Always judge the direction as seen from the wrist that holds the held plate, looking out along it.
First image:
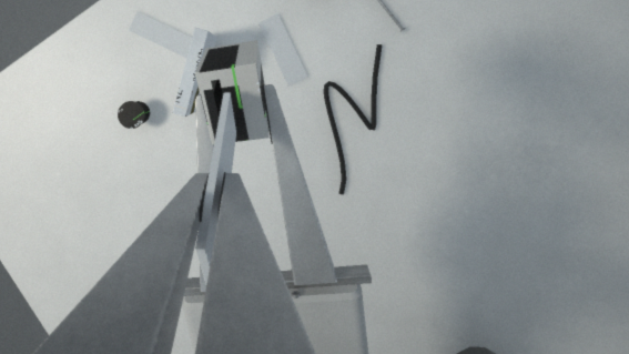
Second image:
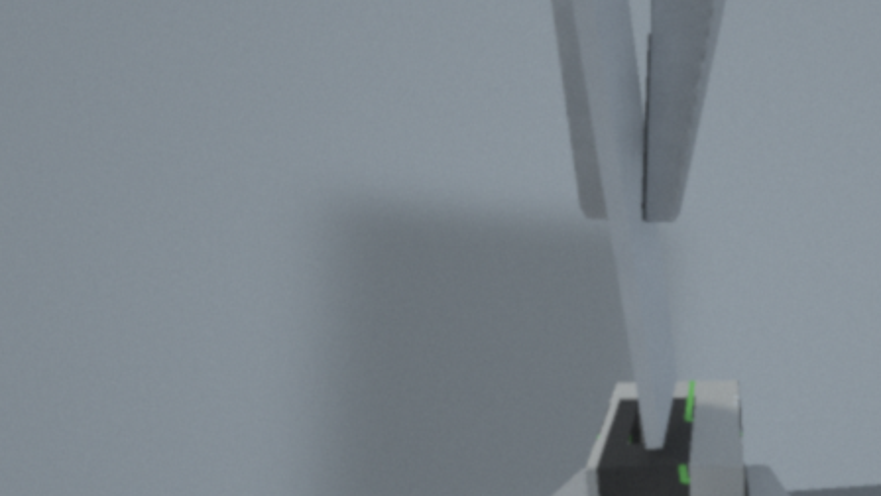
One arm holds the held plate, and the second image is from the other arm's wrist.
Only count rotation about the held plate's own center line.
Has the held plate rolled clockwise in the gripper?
no
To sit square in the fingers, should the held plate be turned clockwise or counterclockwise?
clockwise
